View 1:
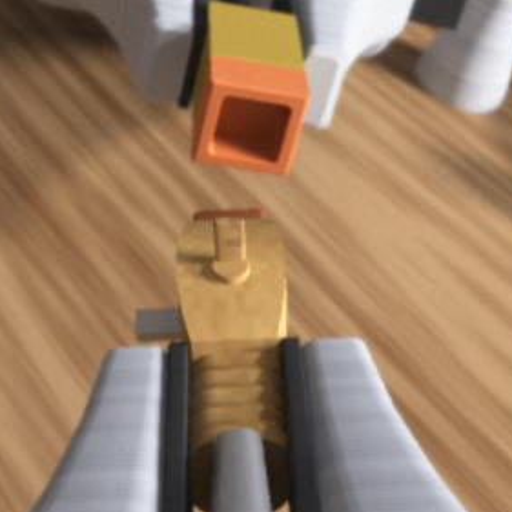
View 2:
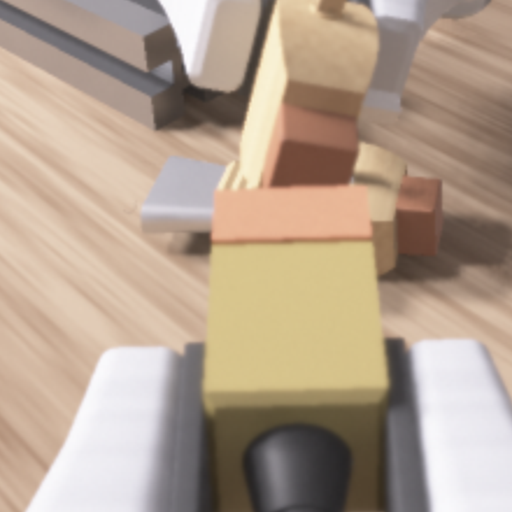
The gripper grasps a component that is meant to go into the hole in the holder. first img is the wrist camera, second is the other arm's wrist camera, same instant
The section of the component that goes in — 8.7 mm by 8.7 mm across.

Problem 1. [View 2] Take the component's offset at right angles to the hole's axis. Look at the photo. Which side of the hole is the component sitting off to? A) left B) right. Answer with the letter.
B

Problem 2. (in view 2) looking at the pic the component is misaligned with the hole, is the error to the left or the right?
to the right

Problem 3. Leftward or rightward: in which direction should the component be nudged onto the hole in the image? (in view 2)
Leftward

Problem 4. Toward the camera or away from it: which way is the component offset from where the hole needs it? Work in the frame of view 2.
Away

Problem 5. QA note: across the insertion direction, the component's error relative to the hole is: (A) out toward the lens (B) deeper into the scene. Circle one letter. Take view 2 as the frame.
B

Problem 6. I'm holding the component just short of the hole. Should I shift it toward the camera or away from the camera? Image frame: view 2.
I should shift it toward the camera.
